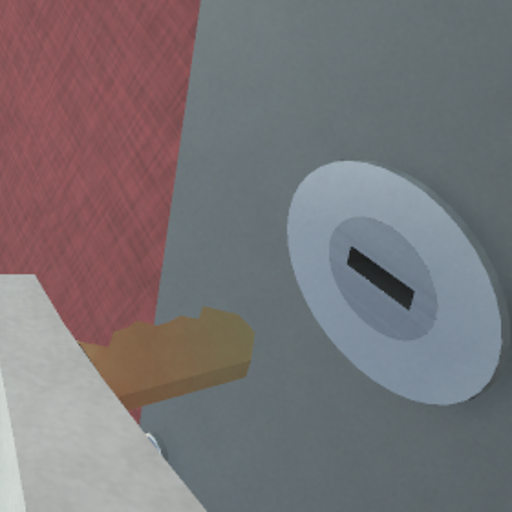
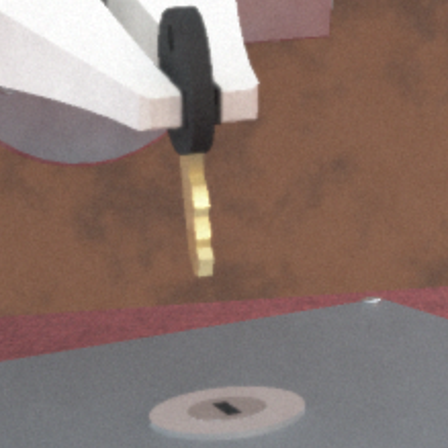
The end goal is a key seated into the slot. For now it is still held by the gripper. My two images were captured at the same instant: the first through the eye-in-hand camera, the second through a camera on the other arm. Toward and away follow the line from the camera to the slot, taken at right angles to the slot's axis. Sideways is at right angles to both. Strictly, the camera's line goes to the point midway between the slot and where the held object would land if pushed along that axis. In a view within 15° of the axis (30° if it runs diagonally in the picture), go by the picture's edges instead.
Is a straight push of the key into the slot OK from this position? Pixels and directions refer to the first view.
Not yet. Twist the key 5° counterclockwise, as seen from its tail end. Shift the key 1.9 mm toward the top of the picture and 2.8 mm to the far side. Then slide it straight in.
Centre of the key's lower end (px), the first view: [244, 331]
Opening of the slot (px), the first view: [379, 277]
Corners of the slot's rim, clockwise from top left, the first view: [351, 245], [415, 291], [409, 311], [346, 264]
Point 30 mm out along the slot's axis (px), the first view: [165, 330]
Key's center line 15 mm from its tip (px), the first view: [123, 363]
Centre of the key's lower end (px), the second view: [203, 274]
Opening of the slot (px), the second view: [226, 408]
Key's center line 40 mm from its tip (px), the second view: [178, 9]
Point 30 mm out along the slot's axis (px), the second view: [210, 231]
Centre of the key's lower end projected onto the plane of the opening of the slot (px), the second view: [215, 404]
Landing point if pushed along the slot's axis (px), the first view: [406, 289]
